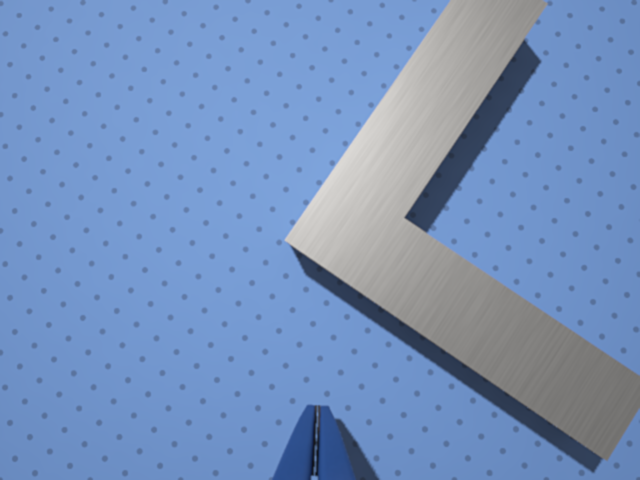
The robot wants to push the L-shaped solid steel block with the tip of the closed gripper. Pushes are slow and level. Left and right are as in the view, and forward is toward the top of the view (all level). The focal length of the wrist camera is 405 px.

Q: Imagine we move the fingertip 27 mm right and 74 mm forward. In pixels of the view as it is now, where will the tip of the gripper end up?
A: (401, 179)

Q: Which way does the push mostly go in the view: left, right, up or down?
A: up

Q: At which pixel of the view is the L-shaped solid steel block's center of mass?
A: (446, 217)

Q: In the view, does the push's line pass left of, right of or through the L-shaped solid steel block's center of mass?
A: Left of it

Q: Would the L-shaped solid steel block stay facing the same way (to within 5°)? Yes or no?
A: No

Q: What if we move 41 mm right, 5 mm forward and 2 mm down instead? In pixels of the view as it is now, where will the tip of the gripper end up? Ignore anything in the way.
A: (450, 398)

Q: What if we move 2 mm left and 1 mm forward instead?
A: (312, 415)

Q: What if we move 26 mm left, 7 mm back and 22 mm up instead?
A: (212, 479)
